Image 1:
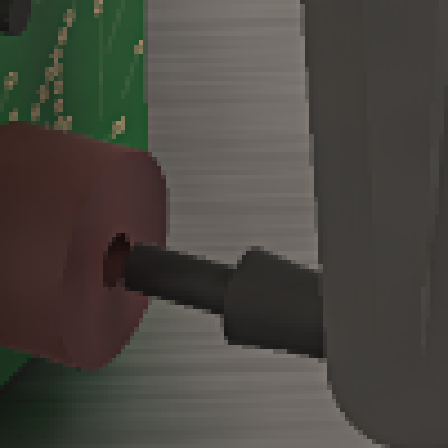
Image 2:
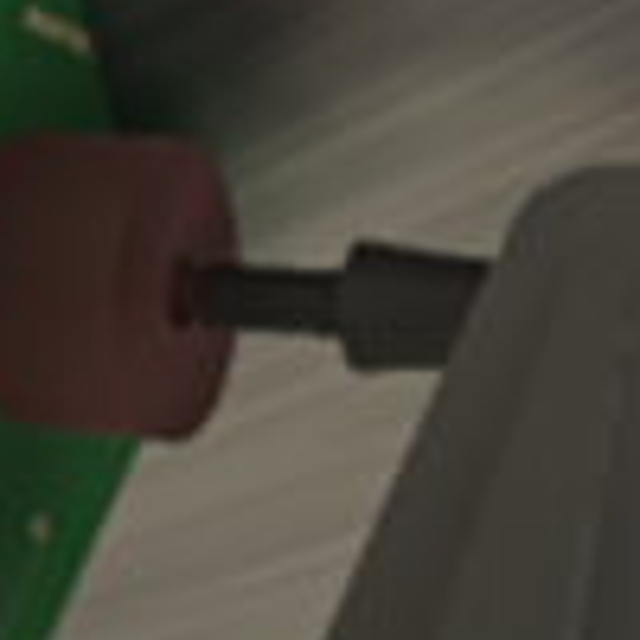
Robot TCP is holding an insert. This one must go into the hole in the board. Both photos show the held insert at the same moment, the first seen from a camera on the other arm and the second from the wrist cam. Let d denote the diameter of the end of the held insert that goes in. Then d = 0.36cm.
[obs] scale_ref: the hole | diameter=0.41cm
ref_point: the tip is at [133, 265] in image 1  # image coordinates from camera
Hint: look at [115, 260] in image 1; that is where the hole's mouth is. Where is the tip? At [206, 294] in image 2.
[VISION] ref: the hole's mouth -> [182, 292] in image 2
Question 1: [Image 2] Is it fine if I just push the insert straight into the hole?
Yes. It's lined up and straight, so guide it straight in.
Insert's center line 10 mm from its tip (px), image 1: [259, 299]
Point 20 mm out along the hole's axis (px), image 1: [370, 330]
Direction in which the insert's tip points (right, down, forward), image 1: [-0.89, -0.24, 0.38]
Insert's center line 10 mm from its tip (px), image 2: [380, 307]
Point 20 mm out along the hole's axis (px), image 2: [539, 316]
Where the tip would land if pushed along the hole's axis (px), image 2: [182, 292]
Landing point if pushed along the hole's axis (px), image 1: [115, 260]
